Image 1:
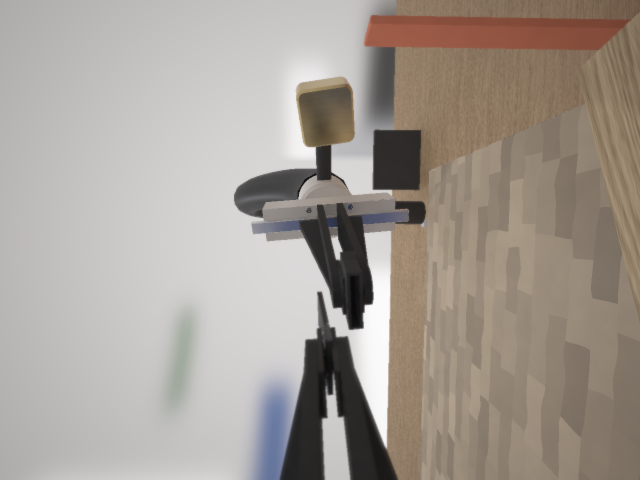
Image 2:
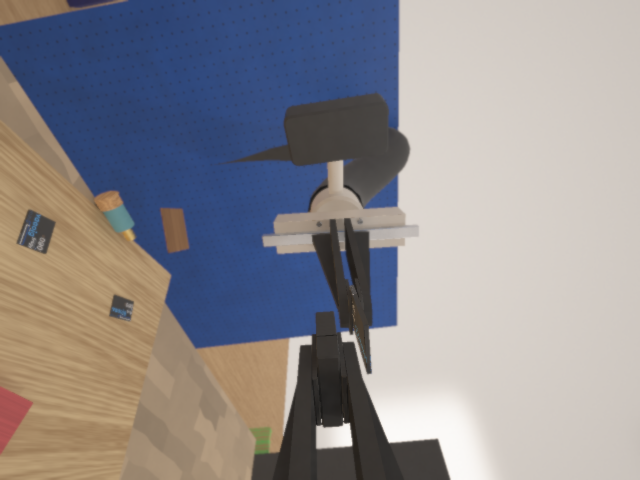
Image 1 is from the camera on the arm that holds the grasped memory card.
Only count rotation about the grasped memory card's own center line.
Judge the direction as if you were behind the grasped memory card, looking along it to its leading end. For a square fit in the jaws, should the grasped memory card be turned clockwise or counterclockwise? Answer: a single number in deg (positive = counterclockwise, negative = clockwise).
+3
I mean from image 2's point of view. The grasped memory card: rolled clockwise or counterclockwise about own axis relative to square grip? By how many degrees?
counterclockwise, 3°
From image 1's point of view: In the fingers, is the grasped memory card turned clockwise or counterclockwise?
clockwise
